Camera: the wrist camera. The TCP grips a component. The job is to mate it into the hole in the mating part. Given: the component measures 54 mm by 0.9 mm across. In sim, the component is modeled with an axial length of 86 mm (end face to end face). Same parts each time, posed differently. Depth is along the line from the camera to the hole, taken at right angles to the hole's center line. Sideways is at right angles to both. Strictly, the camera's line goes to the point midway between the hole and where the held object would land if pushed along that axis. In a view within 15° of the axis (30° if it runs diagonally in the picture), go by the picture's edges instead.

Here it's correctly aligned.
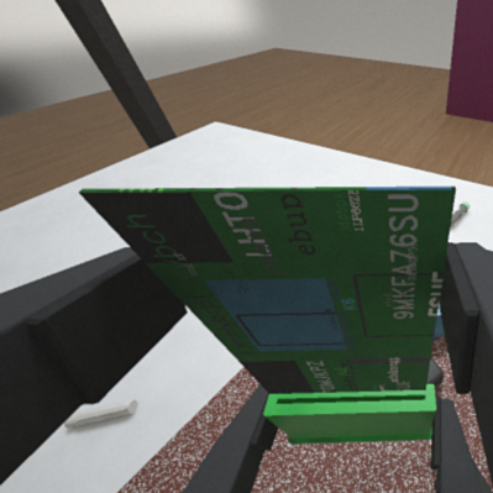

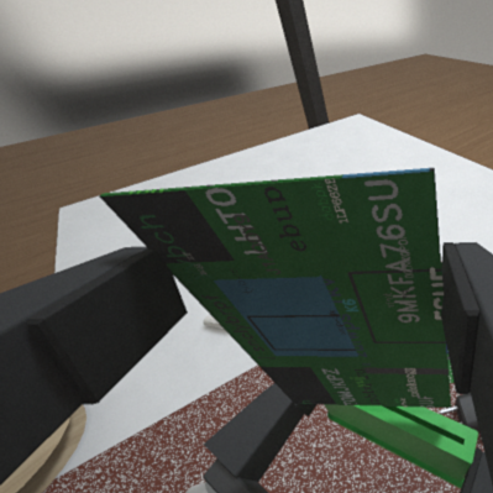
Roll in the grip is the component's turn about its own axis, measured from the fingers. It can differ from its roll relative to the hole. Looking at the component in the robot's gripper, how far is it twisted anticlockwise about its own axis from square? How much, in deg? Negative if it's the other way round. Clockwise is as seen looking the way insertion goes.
-5

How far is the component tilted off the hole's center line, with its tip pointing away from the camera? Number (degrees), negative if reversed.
-4

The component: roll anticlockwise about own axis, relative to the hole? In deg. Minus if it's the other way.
19

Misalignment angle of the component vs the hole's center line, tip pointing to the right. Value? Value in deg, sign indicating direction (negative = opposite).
3

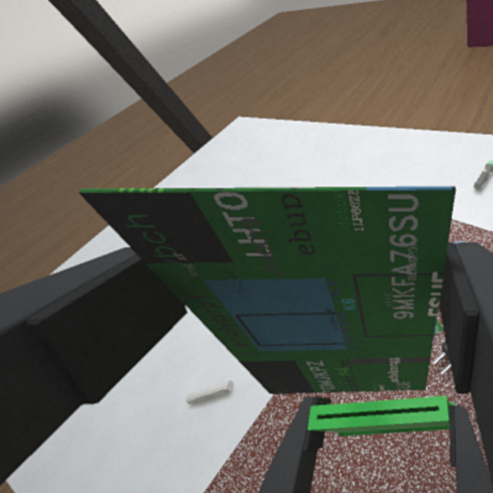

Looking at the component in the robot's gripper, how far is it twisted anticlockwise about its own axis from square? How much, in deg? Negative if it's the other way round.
0

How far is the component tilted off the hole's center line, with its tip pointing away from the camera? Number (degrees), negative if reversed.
8

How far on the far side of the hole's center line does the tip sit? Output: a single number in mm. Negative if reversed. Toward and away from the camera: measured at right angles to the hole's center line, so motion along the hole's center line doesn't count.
1.4

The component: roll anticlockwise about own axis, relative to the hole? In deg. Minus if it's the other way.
0

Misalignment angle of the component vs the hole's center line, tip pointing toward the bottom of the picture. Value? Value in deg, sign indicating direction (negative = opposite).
13

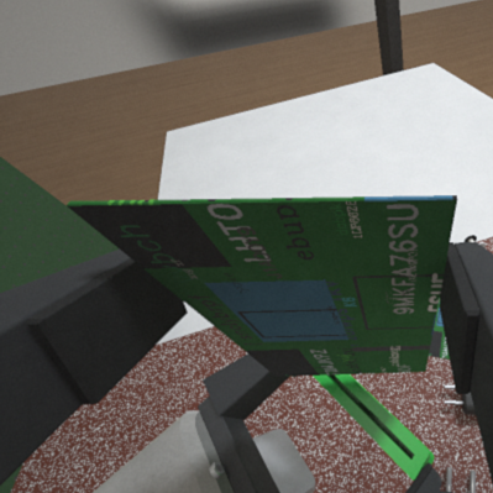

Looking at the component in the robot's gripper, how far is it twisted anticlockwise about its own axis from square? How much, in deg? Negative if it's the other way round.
0

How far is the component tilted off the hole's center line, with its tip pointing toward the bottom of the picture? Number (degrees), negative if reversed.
1

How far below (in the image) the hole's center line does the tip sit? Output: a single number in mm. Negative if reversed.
-6.8

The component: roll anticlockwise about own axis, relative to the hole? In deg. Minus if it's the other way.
40

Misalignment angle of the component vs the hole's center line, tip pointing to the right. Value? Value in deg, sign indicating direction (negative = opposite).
-4

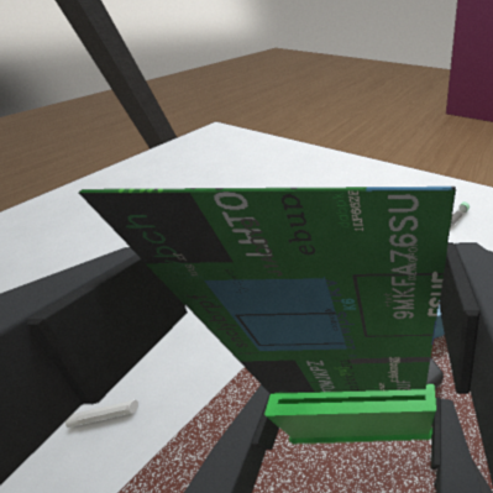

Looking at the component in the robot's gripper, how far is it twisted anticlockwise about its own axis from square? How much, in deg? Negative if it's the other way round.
0

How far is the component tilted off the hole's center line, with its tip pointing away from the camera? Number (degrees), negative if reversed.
0

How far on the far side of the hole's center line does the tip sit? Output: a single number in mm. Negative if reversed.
0.0

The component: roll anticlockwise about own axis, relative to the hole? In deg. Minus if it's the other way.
0

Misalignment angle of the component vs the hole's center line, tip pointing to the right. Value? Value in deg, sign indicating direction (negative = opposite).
0

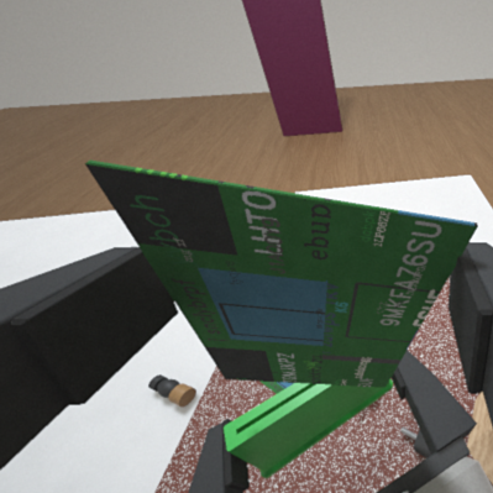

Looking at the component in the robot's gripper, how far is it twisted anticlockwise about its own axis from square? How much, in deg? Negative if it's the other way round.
0

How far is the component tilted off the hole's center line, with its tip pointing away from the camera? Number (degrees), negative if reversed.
13

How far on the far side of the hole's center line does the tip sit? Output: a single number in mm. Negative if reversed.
-5.3

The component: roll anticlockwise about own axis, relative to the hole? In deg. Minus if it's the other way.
-32

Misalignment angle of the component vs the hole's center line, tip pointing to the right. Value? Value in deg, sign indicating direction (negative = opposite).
-8
